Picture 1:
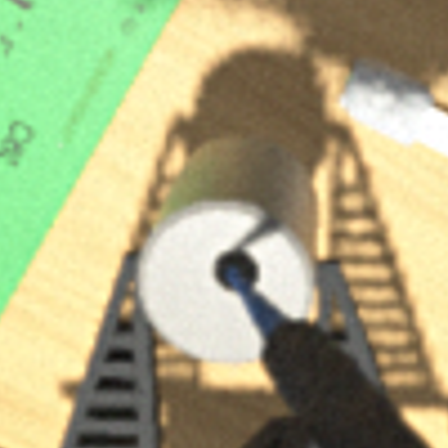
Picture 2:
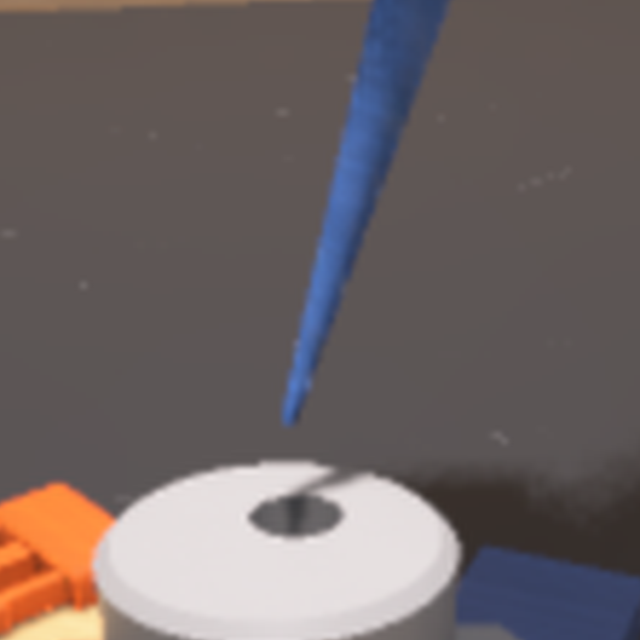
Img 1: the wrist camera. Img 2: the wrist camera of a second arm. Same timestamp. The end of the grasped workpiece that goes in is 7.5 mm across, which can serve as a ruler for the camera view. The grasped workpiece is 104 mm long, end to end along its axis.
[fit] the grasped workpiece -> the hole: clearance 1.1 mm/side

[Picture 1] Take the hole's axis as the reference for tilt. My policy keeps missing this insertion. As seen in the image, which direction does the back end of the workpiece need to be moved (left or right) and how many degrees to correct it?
Left, 16 degrees

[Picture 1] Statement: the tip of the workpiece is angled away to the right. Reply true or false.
false

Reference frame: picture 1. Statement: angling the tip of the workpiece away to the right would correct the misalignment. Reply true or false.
true

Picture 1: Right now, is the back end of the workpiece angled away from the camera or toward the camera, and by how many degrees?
Toward the camera, 11 degrees

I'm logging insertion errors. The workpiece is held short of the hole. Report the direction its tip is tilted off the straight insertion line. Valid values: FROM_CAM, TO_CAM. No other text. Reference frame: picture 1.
FROM_CAM

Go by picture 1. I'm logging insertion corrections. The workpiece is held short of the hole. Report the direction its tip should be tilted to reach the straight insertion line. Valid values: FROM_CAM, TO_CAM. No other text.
TO_CAM

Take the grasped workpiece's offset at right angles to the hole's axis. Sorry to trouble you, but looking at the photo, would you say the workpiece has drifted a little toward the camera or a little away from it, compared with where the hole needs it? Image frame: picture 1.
toward

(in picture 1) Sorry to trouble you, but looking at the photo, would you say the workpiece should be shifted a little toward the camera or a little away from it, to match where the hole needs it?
away

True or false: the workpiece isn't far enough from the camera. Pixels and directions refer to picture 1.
True

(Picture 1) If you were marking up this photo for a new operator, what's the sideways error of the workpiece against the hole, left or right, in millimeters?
Left, 1.3 mm
